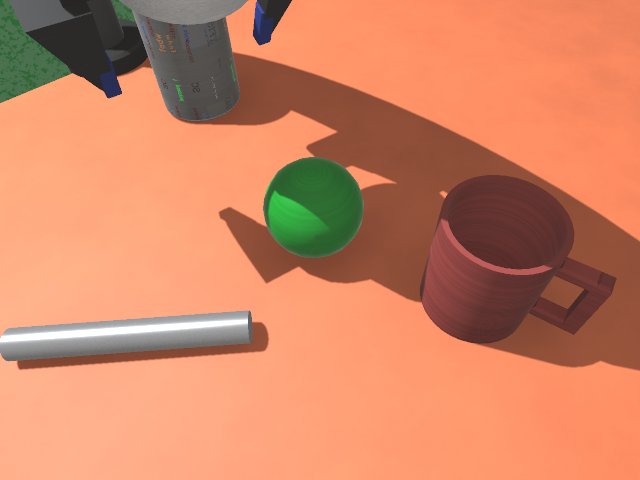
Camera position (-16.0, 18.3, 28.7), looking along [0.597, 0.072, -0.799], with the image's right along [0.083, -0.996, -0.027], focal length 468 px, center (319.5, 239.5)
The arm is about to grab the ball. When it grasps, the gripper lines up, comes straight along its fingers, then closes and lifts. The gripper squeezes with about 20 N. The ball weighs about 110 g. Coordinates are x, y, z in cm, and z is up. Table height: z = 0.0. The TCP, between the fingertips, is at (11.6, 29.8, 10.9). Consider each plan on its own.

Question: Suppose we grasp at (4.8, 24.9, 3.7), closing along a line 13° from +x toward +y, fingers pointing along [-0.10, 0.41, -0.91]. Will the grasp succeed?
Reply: No

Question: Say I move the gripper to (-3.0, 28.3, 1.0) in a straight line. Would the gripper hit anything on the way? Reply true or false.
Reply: true

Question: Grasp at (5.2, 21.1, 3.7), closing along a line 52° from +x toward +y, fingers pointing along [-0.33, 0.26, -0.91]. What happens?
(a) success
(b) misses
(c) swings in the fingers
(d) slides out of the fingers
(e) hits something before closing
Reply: a
